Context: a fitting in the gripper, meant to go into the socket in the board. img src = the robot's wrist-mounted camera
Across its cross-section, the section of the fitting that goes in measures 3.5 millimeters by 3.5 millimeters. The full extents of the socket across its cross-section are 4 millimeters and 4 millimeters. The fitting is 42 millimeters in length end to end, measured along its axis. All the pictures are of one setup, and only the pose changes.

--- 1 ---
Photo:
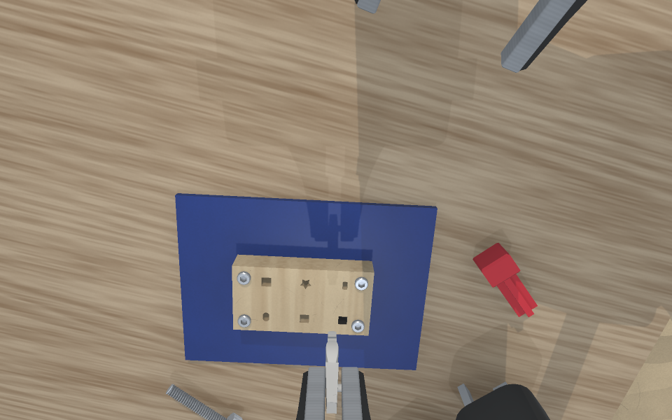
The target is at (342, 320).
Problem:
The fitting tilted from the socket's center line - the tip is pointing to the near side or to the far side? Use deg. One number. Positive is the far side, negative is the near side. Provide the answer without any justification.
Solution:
0
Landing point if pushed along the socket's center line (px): (332, 304)
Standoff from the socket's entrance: 23 mm

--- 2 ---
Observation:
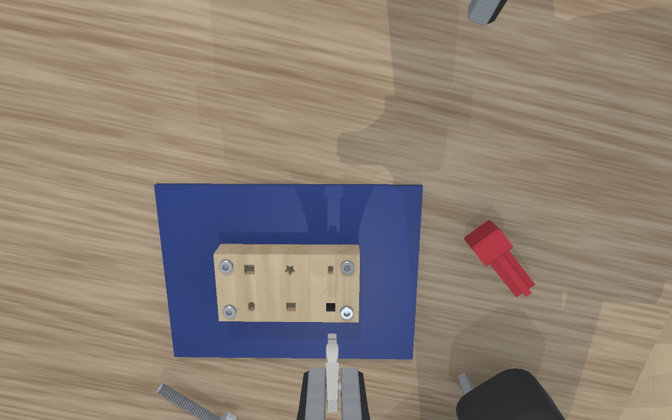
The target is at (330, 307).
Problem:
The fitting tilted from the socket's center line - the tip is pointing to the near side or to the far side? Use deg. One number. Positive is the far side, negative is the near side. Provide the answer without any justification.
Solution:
+1
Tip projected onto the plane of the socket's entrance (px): (332, 312)
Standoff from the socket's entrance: 18 mm

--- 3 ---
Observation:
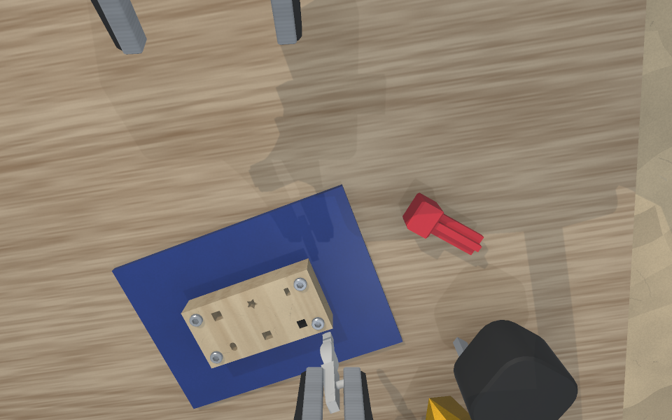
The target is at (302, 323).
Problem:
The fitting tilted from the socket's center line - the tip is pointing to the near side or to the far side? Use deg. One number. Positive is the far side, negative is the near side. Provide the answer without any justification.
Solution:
+1
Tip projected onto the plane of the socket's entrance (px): (328, 302)
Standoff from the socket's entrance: 25 mm

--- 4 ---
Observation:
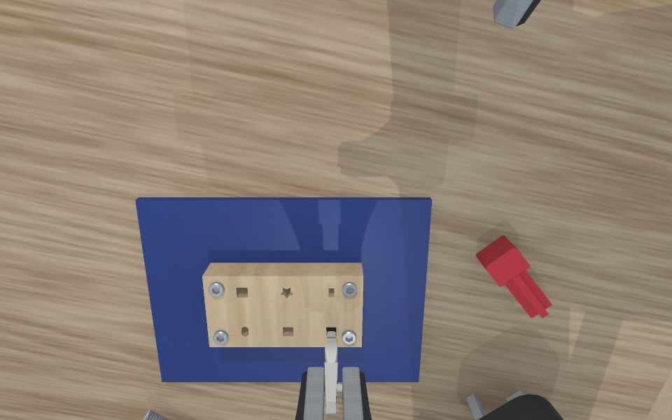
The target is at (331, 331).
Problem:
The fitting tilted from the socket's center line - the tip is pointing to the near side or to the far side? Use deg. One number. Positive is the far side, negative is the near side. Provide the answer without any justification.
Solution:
0
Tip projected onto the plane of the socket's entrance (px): (331, 331)
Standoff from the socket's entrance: 1 mm
